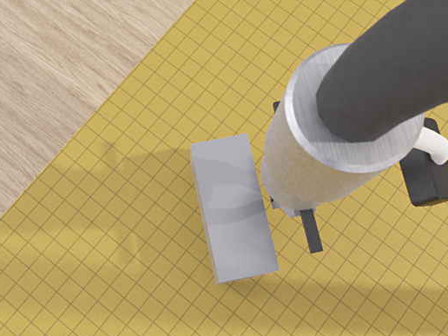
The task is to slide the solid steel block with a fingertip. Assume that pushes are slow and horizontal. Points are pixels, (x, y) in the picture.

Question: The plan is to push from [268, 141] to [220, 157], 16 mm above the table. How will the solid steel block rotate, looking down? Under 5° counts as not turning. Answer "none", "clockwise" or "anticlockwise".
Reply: anticlockwise
